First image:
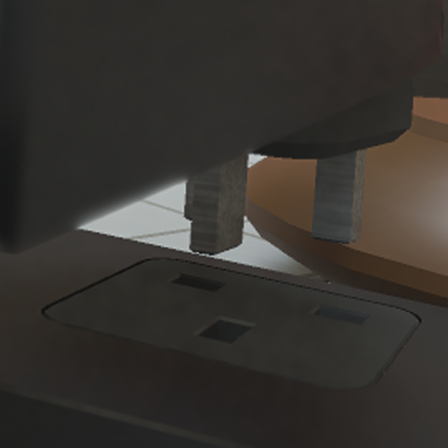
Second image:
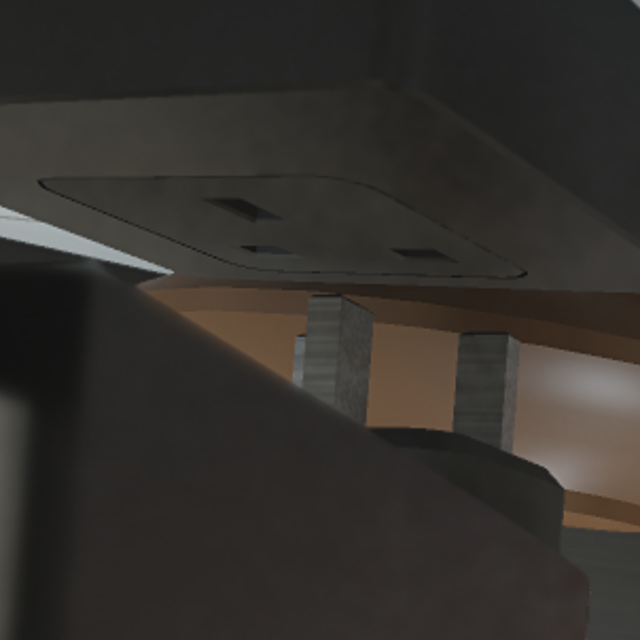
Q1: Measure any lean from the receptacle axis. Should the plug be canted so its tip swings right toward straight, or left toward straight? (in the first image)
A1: Left

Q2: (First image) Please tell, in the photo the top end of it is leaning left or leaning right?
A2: left

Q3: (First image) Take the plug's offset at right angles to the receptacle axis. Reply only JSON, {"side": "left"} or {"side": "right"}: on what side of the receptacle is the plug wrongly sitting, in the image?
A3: {"side": "left"}

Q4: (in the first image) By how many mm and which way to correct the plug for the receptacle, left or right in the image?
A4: 2 mm right

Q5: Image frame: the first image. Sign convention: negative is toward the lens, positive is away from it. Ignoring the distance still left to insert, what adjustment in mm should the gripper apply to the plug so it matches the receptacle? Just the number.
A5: -11
